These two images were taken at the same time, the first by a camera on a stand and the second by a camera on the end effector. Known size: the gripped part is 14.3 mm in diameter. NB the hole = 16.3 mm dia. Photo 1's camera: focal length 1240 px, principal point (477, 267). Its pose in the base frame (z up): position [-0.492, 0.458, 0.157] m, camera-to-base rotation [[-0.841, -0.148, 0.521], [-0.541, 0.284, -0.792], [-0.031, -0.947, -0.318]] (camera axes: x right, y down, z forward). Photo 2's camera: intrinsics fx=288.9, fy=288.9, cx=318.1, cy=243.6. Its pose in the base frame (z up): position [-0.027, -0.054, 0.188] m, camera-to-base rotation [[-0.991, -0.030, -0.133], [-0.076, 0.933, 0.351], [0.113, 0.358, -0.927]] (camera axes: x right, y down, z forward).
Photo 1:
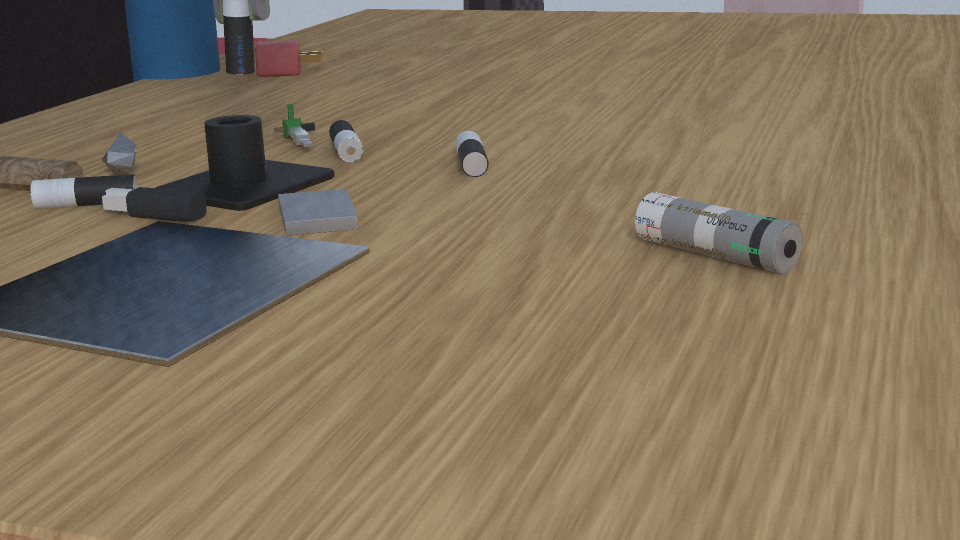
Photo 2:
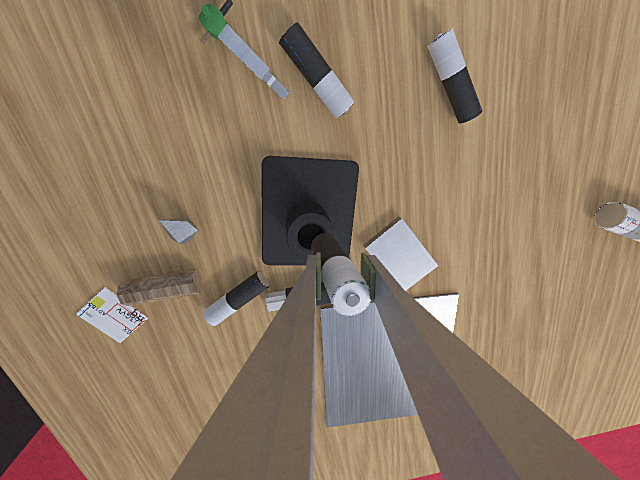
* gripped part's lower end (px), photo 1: (240, 72)
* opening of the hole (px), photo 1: (232, 120)
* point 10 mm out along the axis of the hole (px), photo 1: (231, 101)
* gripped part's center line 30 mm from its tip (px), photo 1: (237, 12)
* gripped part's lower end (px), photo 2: (324, 246)
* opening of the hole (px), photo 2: (311, 237)
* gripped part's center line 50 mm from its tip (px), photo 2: (352, 299)
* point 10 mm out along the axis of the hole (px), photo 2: (313, 243)
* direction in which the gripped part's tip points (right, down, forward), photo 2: [-0.17, -0.36, 0.92]
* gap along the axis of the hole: 24.4 mm
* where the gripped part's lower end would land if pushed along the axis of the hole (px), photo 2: (319, 230)
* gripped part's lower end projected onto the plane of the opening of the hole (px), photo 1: (244, 119)

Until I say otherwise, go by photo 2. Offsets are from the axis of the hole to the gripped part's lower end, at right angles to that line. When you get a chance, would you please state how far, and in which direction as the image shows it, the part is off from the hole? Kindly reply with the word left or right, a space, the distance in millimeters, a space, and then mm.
right 5.5 mm

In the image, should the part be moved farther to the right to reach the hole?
No

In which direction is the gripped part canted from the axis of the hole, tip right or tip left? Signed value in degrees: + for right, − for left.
-3

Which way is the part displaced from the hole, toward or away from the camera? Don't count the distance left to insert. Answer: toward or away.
toward

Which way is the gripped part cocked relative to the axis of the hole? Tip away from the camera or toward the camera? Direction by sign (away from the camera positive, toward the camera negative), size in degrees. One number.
-1

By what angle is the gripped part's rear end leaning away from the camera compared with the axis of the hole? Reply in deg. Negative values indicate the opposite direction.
1

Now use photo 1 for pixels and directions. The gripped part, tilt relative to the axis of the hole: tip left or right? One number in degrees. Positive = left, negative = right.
2
